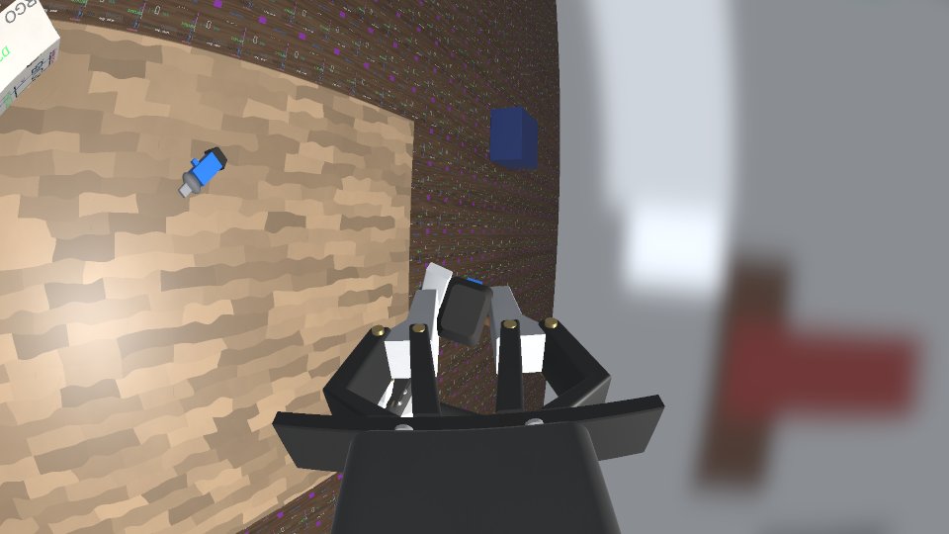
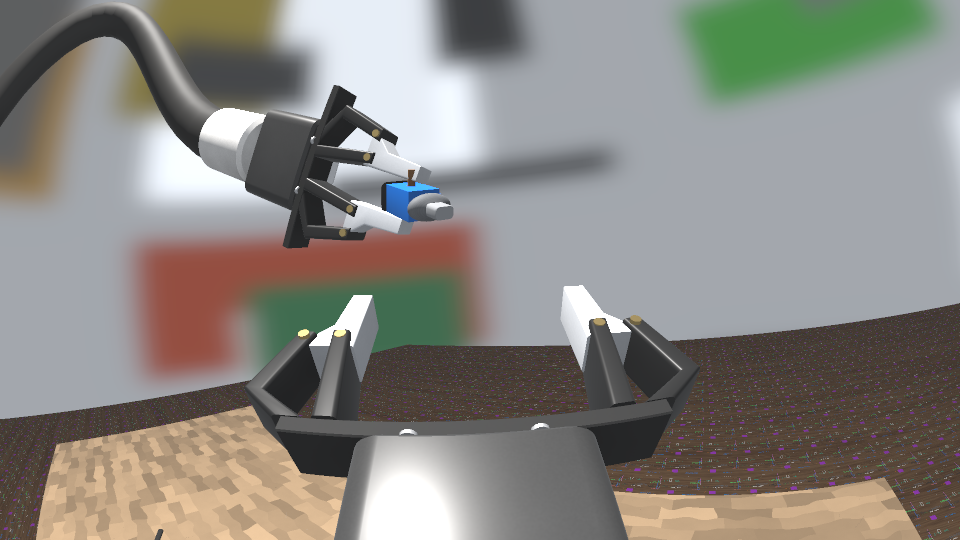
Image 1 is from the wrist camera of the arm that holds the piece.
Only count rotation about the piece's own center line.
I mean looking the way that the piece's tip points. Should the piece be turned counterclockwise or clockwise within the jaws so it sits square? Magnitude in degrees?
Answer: Counterclockwise, 20.7 deg
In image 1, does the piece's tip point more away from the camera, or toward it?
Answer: Away
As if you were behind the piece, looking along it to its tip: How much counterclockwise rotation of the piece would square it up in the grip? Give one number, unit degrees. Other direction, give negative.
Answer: 20.7
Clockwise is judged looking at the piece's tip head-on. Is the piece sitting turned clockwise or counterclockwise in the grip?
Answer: Counterclockwise
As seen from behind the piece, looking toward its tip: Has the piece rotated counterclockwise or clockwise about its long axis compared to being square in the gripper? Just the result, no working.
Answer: Clockwise
